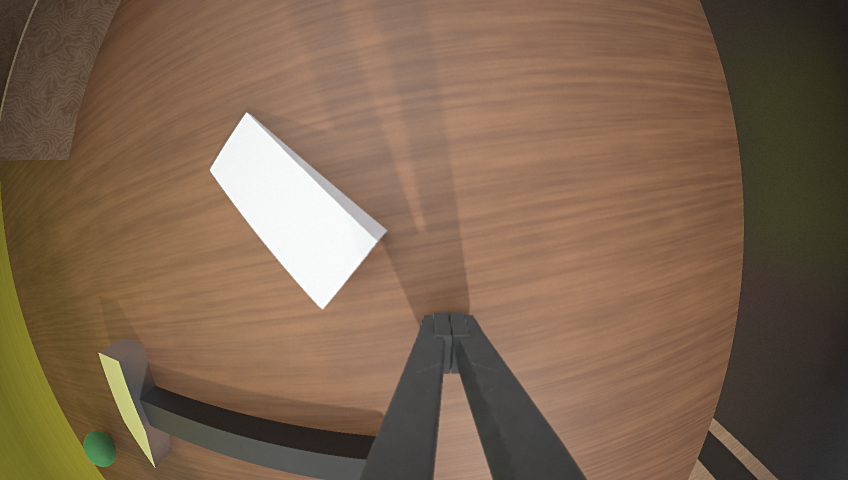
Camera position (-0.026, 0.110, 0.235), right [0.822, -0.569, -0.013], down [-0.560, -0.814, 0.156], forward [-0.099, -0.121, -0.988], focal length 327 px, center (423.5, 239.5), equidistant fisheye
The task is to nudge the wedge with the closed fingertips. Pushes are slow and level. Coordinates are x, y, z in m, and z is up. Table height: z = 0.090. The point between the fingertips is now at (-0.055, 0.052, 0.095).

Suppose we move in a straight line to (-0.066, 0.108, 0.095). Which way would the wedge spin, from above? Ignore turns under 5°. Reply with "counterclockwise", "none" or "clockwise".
none
